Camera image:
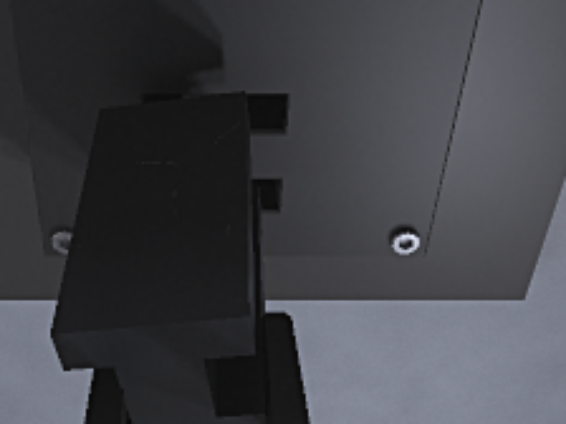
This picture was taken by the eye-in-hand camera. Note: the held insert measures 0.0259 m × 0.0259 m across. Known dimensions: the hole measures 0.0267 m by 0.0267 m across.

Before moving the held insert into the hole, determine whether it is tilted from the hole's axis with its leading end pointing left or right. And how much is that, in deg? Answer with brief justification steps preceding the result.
Leading end at [183, 161]
50 mm back along its center line: [168, 359]
If it were straight, that would be at [180, 358]
The difference has a component of 11.1 px left
At about 7.05 px/mm, that's 11.1 / 7.05 = 1.6 mm
Its rear end leans asin(1.6 / 50) = 2° that way, so its leading end points right
=> Right, 2°
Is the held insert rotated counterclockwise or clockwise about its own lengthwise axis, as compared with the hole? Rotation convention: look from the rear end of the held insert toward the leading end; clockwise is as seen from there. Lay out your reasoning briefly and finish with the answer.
Across its leading end, its midline runs from [115, 169] to [253, 153]
Matched to the hole, that would run from [114, 160] to [254, 162]
So it's rolled about 9° counterclockwise
=> Counterclockwise
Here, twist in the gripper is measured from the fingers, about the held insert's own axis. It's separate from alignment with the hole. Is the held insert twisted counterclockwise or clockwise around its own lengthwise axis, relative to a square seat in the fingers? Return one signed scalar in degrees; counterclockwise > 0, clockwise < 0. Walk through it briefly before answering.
Across its leading end, its midline runs from [115, 169] to [253, 153]
Square in the fingers, that would run from [114, 160] to [254, 162]
So it's rolled about 9° counterclockwise
=> 9
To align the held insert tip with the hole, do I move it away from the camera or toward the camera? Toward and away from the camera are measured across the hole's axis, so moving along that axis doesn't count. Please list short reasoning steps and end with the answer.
Leading end at [183, 161], hole at [214, 156]
Gap along the axis ≈ 9.1 mm
Pushed straight in, it lands at [184, 134]
Its miss has a component of 21.9 px toward the camera
Scale that way ≈ 4.38 px/mm
Offset = 21.9 / 4.38 = 5.0 mm
=> Away
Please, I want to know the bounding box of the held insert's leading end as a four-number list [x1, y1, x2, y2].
[105, 92, 259, 222]
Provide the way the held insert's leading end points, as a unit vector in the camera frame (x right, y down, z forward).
[0.03, -0.66, 0.75]
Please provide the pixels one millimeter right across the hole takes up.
5.1
